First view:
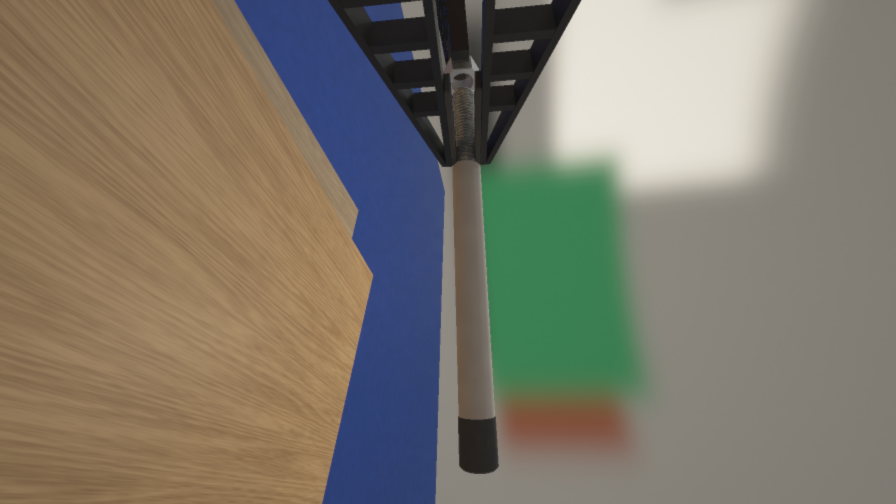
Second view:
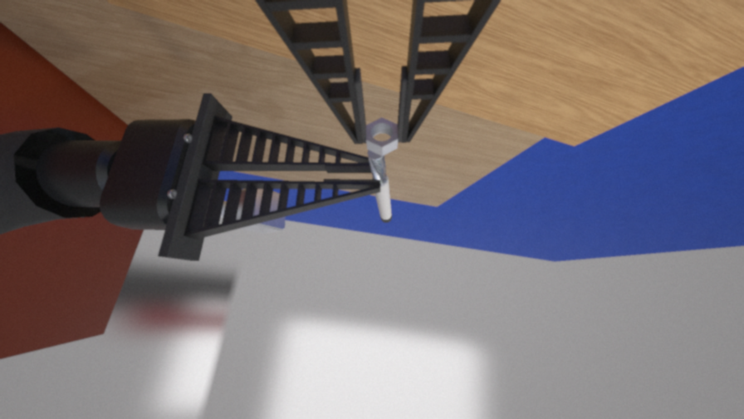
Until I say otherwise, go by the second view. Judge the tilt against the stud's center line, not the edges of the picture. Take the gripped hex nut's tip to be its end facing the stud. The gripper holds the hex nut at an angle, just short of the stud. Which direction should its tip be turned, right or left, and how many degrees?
Right, 3 degrees
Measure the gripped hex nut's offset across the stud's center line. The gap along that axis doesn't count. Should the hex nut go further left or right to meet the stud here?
left
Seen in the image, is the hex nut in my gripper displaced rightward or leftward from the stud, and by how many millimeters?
Rightward, 3.5 mm
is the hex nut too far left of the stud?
no
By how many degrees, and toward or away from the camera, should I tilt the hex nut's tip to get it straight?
4 degrees, away from the camera.
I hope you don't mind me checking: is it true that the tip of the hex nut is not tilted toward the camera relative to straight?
No
